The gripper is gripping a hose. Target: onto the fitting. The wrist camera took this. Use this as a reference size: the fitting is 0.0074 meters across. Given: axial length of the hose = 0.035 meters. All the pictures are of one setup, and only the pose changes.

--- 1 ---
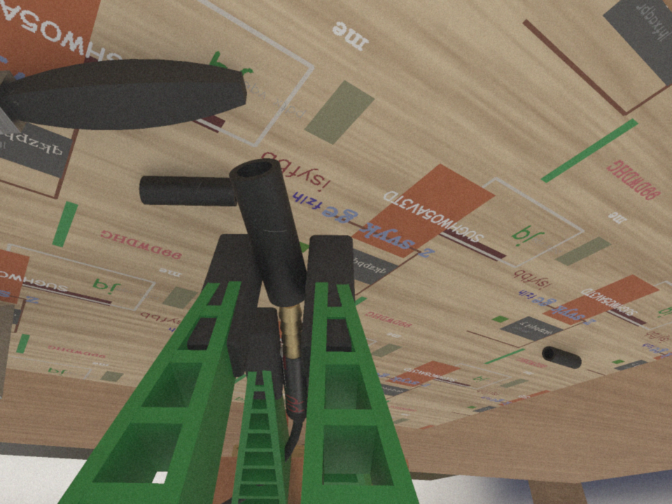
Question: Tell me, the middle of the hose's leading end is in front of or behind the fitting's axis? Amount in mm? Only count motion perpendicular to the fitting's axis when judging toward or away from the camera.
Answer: in front, 12.2 mm

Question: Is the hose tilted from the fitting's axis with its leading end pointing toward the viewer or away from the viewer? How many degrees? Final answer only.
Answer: toward, 8°

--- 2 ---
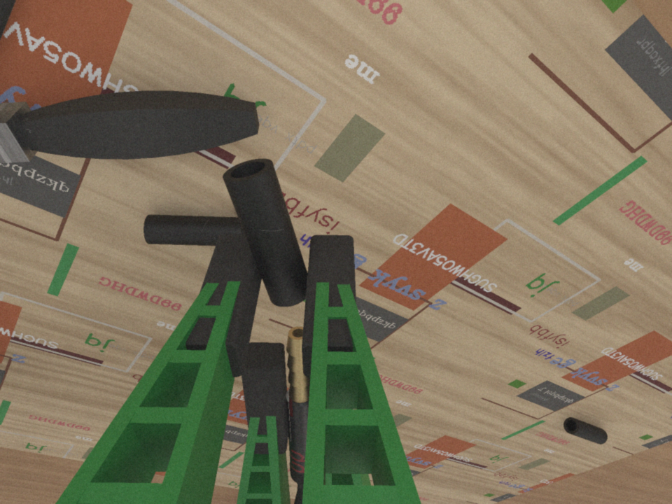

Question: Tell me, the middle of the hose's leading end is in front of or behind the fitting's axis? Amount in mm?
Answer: in front, 1.4 mm

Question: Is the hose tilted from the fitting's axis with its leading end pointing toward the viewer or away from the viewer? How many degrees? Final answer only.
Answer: away, 3°

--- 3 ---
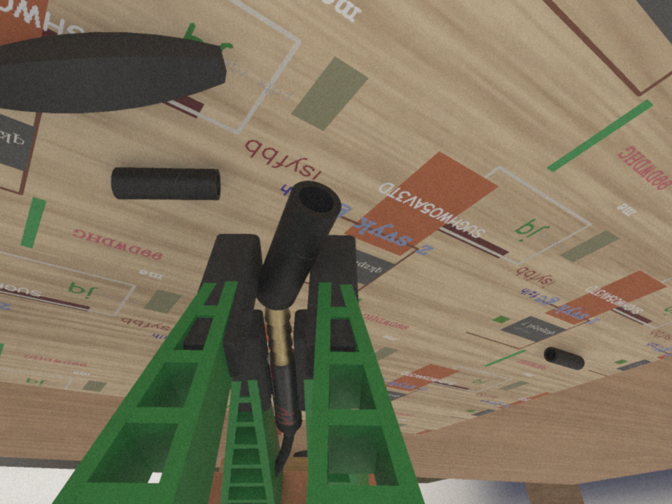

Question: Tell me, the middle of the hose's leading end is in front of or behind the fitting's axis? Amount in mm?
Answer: 0.0 mm

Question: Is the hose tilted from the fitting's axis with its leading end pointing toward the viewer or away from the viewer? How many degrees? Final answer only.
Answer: away, 12°

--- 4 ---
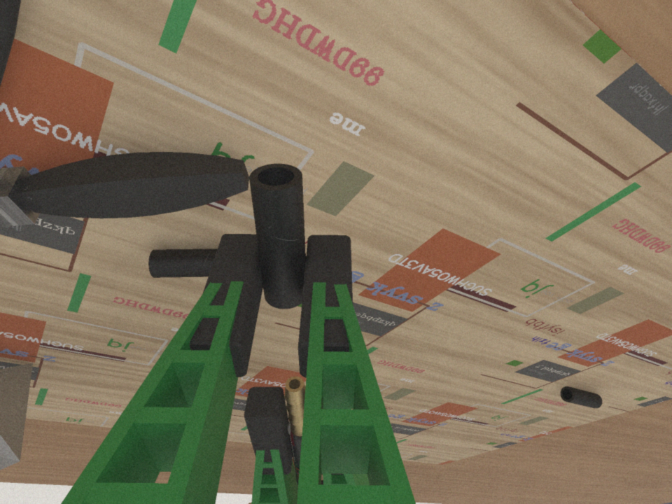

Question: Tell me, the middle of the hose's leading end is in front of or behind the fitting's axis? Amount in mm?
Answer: behind, 2.7 mm

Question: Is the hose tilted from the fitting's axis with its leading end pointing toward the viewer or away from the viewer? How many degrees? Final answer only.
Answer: away, 2°

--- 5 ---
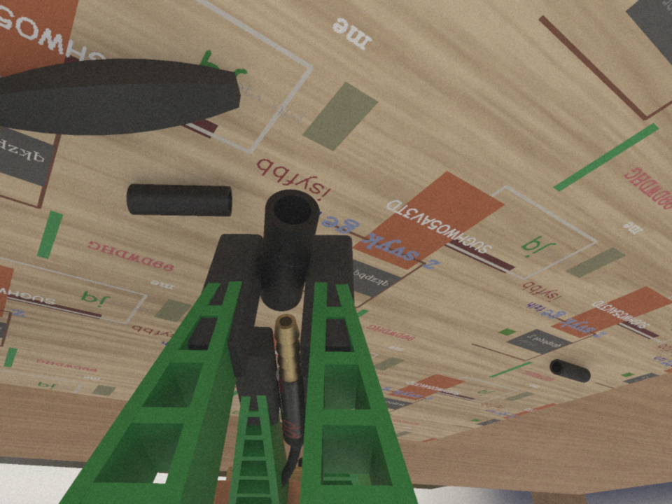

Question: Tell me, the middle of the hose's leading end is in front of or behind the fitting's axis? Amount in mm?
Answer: behind, 2.2 mm

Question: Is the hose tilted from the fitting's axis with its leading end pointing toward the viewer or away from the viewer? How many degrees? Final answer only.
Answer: away, 17°
